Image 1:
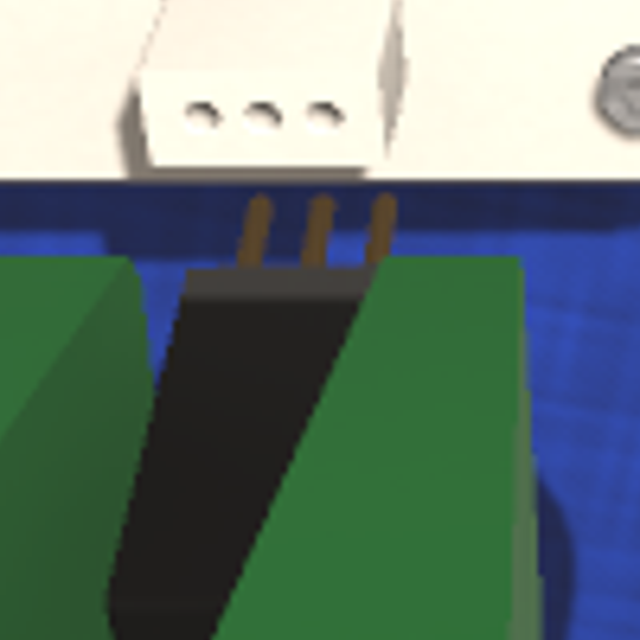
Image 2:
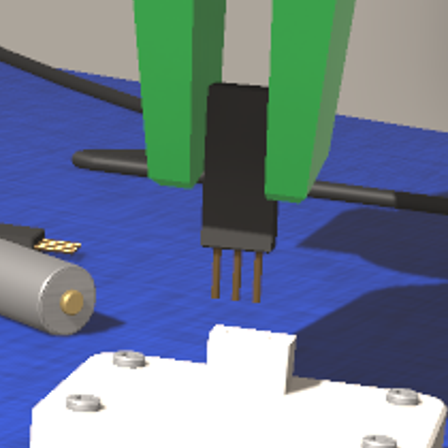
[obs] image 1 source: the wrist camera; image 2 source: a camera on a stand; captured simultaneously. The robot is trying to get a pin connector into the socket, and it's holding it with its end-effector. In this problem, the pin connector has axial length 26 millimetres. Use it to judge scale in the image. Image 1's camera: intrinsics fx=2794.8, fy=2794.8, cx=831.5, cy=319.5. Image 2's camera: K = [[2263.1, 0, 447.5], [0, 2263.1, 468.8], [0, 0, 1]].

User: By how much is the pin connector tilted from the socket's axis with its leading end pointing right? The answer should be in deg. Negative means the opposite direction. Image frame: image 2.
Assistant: 2.1

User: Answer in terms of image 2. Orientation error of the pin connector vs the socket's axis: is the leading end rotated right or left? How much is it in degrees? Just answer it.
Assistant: Right, 2.1°

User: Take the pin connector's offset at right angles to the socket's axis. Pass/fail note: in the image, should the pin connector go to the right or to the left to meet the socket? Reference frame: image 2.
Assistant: To the right

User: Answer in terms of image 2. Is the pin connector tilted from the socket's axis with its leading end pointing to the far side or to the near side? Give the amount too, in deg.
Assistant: Near side, 0.4°

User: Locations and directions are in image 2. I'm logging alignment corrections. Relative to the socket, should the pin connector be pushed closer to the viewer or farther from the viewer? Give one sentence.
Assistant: It should be pushed closer to the viewer.

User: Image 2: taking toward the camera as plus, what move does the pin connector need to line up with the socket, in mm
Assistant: +2 mm

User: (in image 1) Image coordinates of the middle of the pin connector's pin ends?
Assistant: (323, 204)

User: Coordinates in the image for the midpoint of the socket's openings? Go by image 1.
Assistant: (263, 118)

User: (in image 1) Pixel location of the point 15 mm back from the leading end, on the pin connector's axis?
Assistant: (279, 435)

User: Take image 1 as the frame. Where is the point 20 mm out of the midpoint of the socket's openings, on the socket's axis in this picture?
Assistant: (172, 420)

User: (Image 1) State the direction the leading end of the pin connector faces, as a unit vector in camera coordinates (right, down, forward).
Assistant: [-0.04, -0.60, 0.80]

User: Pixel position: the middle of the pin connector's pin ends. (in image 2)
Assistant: (235, 300)

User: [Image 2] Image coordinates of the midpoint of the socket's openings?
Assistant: (252, 334)

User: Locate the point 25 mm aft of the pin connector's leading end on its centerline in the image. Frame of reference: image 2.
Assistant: (246, 94)

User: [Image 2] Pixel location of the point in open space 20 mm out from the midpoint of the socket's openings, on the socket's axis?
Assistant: (267, 171)

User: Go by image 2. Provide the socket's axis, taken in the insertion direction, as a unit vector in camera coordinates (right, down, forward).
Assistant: [-0.11, 0.95, 0.29]

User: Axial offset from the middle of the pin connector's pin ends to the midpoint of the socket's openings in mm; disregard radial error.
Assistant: 4 mm

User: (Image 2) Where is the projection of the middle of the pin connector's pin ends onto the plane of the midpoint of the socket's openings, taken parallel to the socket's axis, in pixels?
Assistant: (233, 328)

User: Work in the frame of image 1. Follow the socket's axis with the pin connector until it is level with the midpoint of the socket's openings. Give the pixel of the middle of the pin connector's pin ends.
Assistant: (335, 157)
